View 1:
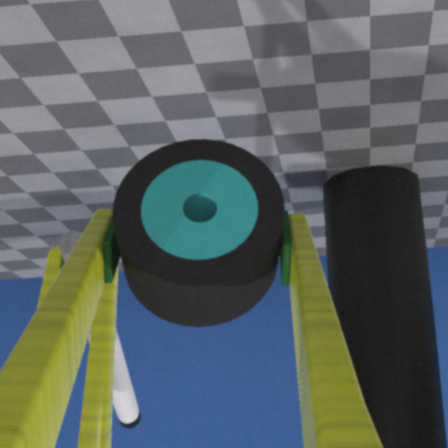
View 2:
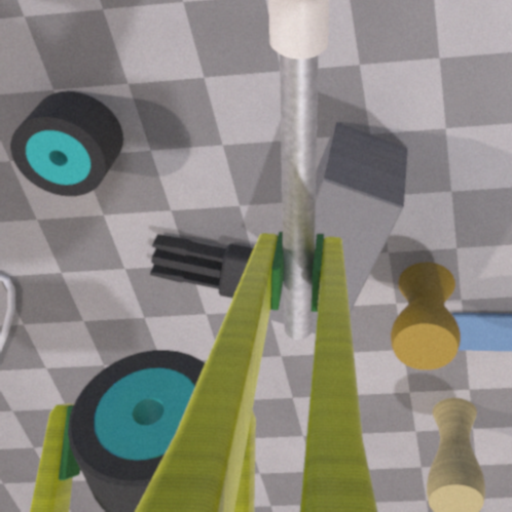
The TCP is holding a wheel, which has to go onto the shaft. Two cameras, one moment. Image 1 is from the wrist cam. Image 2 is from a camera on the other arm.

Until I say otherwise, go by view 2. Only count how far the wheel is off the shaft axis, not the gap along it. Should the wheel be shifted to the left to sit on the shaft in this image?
No

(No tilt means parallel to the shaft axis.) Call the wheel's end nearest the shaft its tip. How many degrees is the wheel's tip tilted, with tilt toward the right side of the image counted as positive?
-2.2°

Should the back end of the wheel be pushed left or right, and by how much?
Left, 2.2°

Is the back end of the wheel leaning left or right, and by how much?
Right, 2.2°

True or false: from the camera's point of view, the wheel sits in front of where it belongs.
True

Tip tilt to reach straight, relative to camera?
2.5° away from the camera.
